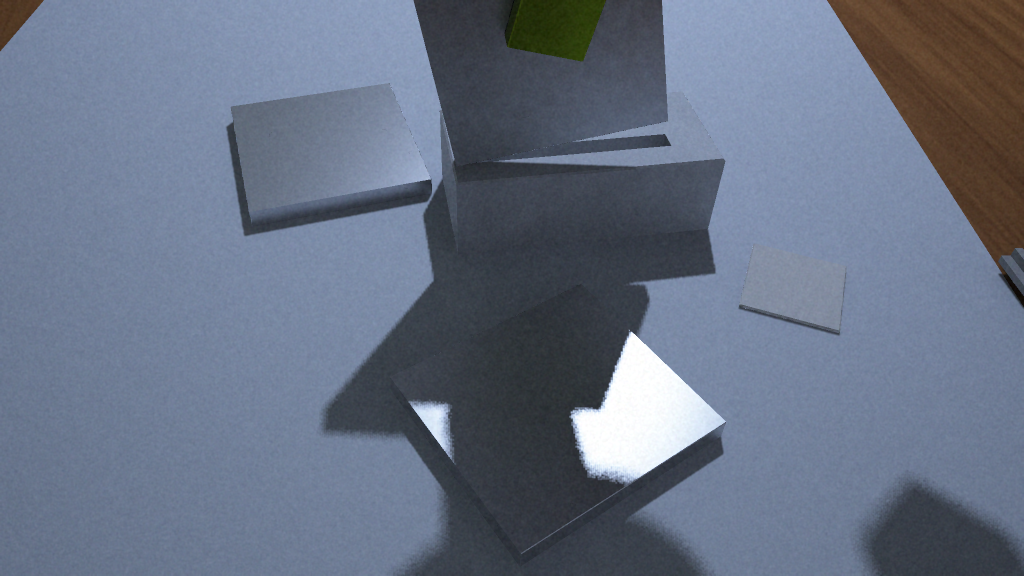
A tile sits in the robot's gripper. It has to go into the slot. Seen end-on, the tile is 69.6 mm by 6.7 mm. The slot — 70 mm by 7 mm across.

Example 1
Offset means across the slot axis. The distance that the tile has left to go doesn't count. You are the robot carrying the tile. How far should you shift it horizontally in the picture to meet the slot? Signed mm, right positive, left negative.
+3.2 mm
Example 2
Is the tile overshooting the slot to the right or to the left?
left
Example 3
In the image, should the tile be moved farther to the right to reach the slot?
Yes
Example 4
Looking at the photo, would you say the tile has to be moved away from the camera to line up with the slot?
Yes
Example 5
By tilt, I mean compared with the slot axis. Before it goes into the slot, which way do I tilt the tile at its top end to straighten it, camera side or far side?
Camera side
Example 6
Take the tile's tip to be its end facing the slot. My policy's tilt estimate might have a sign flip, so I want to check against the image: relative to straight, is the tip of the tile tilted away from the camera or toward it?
The tip is tilted toward the camera.
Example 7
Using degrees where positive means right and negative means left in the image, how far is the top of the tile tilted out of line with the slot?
-12°
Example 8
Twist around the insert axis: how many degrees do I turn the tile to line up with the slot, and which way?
3°, counterclockwise
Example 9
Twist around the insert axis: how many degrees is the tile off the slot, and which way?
3°, clockwise
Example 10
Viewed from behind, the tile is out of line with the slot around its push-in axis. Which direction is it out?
Clockwise
